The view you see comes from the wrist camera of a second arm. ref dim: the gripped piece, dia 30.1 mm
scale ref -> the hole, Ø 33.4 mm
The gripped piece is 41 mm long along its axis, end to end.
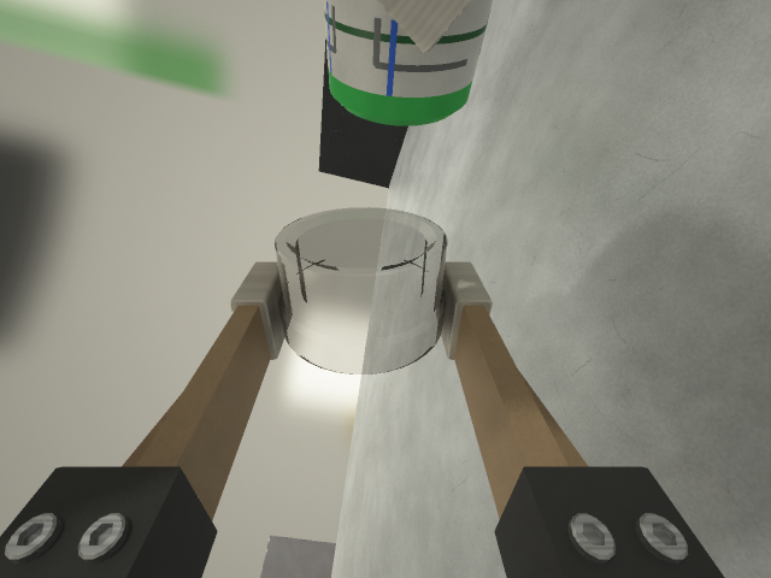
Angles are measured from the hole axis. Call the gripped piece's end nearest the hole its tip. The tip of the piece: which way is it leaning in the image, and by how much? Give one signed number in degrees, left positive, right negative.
3°
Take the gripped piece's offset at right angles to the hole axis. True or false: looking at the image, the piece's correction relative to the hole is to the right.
False
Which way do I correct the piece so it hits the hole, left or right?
left
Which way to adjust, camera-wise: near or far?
Near.
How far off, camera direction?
6 mm too far from the camera.
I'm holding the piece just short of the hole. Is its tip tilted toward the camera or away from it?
Away from the camera.
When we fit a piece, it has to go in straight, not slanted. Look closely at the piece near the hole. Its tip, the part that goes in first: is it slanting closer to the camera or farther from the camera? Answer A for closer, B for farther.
B
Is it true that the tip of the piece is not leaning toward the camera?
Yes
